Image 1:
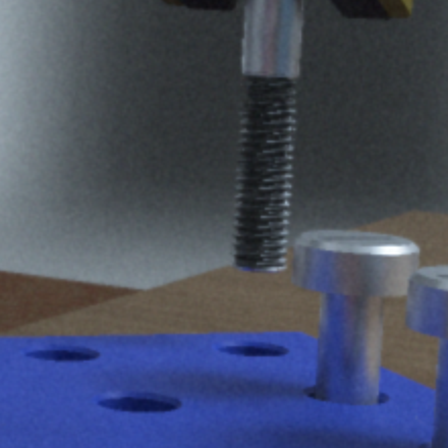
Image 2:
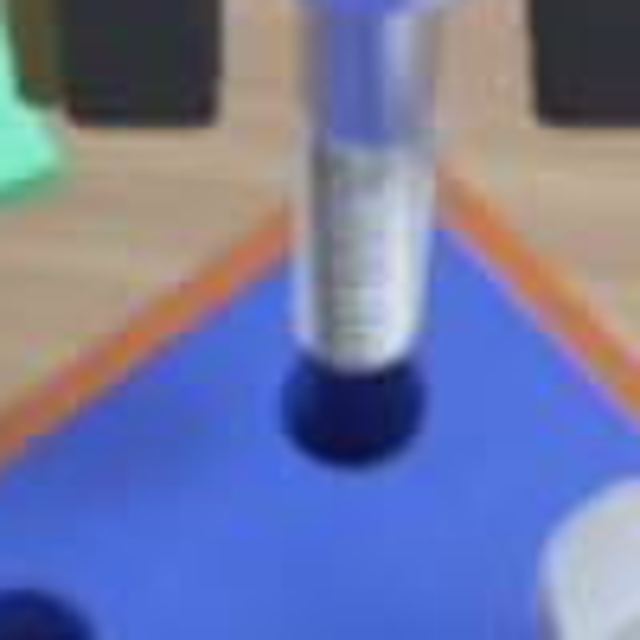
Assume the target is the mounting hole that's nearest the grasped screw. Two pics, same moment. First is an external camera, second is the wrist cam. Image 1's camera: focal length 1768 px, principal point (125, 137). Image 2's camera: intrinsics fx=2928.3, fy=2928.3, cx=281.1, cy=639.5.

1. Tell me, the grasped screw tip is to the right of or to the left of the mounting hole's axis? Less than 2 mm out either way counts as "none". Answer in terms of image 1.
none
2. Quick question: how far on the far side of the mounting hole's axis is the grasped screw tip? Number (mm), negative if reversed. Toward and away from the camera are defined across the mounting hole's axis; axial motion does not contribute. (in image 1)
0.5
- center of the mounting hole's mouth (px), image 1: (250, 348)
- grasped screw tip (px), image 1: (258, 268)
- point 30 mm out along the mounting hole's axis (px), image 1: (264, 131)
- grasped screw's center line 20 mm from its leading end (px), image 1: (267, 122)
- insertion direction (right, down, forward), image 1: [-0.06, 1.00, 0.08]
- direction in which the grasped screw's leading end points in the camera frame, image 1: [-0.06, 1.00, 0.07]
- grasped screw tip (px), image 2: (355, 315)
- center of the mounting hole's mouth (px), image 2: (348, 399)
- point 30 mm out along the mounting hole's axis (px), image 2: (360, 169)
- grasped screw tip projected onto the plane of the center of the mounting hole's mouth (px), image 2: (351, 392)
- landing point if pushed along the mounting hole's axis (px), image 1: (253, 348)
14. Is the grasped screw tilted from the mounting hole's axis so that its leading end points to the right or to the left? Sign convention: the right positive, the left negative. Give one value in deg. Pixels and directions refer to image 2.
0.1
